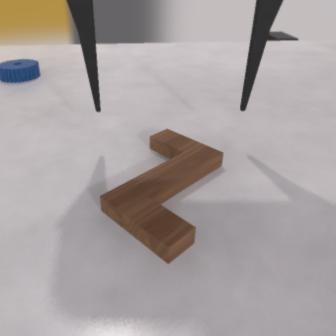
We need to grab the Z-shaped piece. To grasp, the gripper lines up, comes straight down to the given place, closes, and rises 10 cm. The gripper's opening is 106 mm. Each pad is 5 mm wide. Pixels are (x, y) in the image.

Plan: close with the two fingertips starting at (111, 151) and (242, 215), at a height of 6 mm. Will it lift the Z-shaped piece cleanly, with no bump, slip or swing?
Yes.
